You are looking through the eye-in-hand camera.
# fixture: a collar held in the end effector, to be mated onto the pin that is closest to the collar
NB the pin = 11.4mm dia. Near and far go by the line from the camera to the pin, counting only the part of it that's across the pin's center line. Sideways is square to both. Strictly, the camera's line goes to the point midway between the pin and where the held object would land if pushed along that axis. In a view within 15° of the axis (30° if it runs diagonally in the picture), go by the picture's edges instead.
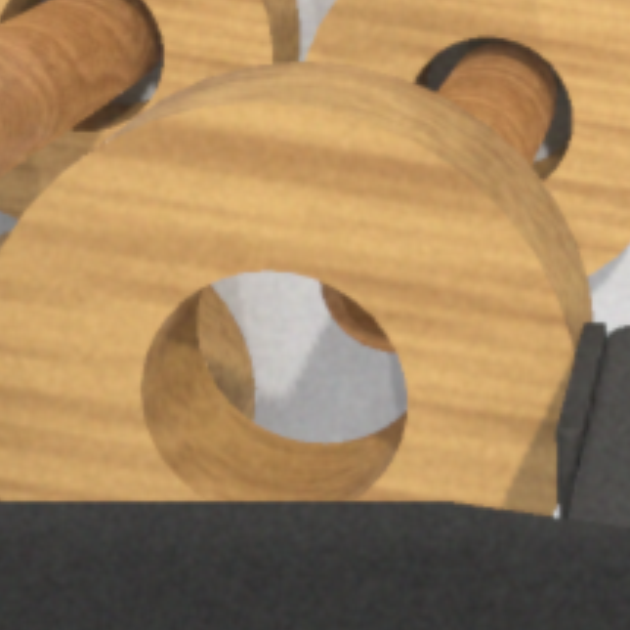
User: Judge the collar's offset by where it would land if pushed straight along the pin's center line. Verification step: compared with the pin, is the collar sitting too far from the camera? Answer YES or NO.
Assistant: YES

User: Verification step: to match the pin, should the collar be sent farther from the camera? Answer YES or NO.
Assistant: NO

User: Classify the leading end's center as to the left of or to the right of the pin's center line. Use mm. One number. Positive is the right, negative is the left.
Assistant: -2.9
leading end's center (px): (318,330)
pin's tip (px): (391,289)
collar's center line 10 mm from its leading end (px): (280,389)
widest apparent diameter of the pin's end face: 103 px
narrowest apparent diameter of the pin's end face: 96 px
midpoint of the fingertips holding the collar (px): (291,387)
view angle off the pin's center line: 23.1°
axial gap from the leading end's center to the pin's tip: 7.6 mm
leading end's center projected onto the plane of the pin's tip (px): (343,291)
